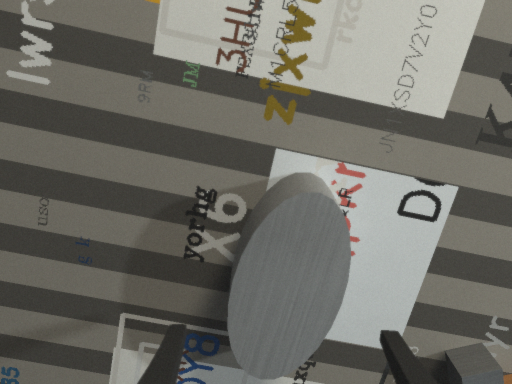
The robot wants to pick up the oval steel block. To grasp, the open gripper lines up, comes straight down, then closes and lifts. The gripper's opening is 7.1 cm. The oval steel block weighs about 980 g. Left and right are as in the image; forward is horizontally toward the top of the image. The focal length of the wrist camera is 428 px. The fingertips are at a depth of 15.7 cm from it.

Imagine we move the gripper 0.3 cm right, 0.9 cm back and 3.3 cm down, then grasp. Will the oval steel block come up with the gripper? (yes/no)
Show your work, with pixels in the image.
Open fingertips: [206, 301] and [365, 306]
Their height above the table: 3.6 cm
Way in: clear.
Between the pads: nothing. They close 0.5 cm short of it.
Answer: no
